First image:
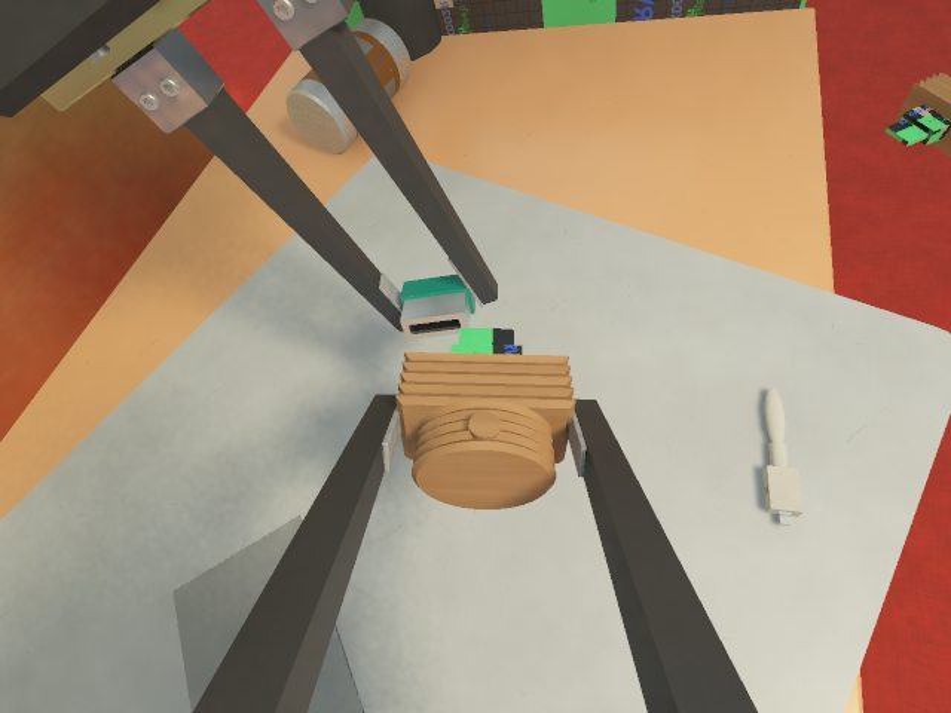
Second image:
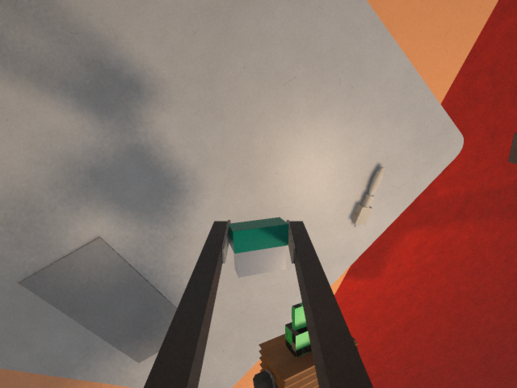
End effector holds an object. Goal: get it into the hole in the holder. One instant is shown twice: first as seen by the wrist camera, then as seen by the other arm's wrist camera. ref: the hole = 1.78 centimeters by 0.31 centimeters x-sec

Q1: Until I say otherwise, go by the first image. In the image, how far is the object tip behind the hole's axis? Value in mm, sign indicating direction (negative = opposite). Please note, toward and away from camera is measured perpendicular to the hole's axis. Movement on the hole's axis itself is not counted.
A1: -14.8
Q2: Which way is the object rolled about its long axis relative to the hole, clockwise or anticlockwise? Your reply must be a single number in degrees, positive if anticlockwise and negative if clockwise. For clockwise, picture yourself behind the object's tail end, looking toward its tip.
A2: -11
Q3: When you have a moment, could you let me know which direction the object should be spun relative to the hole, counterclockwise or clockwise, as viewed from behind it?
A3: Counterclockwise
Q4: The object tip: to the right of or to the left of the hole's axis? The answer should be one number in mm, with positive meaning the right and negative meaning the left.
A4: +18.3
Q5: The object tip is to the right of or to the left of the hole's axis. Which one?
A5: right
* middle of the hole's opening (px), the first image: [434, 326]
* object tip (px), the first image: [486, 331]
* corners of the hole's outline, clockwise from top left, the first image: [410, 326], [457, 320], [458, 327], [412, 332]
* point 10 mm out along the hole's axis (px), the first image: [432, 344]
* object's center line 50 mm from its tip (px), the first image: [484, 456]
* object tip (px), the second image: [307, 302]
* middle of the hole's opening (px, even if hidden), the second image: [260, 268]
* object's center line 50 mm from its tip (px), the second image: [308, 383]
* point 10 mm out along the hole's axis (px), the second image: [260, 286]
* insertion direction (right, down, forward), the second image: [-0.05, -0.98, -0.20]
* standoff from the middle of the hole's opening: 17.9 mm
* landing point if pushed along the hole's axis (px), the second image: [307, 269]
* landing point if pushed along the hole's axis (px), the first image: [487, 299]
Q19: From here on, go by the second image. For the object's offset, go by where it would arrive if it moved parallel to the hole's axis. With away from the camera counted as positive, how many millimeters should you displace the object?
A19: 1.3 mm
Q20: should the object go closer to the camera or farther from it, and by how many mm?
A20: farther from the camera, 1.3 mm
